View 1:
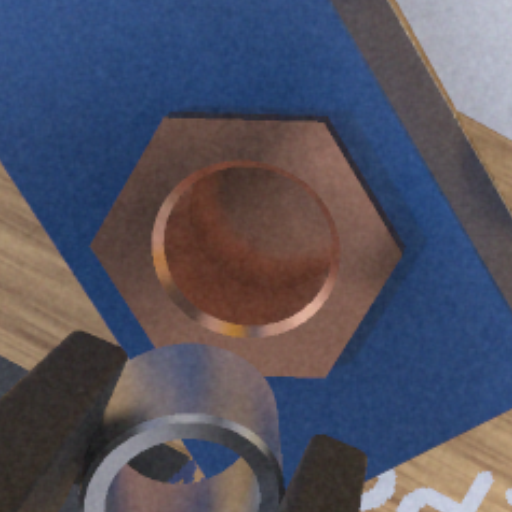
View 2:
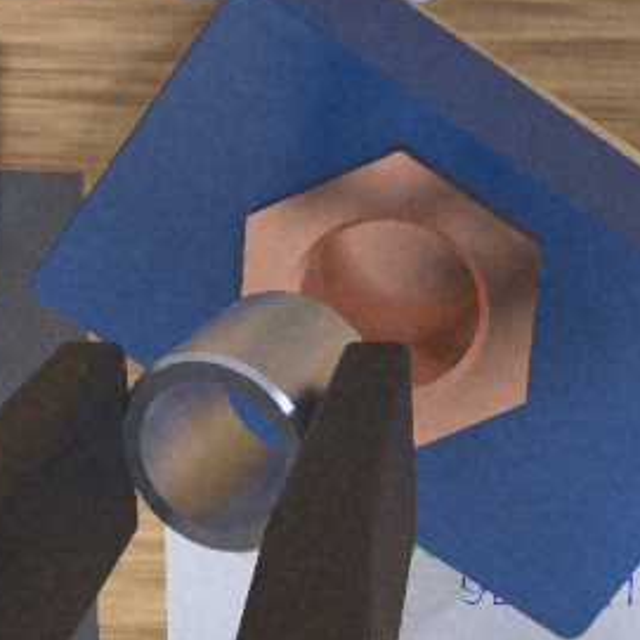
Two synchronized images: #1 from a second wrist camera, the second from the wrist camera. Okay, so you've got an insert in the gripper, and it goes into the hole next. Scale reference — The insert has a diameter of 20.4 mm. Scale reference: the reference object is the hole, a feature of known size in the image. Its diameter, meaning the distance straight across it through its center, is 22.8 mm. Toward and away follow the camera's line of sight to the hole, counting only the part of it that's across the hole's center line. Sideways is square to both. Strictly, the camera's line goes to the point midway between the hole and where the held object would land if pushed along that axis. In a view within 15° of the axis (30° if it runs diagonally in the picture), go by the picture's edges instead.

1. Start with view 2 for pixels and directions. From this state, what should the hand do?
Tilt the insert's tail end 13° to the right and 7° toward the viewer, pivoting on its leading end. Move the insert 6 mm to the right and 5 mm away from the viewer. Then push it straight in.
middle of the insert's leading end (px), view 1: (184, 424)
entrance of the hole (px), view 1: (246, 250)
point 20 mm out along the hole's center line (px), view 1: (209, 307)
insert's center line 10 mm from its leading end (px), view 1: (183, 476)
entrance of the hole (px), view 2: (387, 311)
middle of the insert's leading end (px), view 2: (290, 384)
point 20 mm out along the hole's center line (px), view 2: (357, 384)
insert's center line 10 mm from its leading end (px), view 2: (240, 431)
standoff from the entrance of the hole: 34 mm
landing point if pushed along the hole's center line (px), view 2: (354, 257)
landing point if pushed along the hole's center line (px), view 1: (252, 306)
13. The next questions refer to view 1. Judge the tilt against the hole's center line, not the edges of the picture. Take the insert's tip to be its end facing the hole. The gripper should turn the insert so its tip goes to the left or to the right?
So the tip goes to the right.
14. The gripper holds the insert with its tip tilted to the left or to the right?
The tip is tilted to the left.
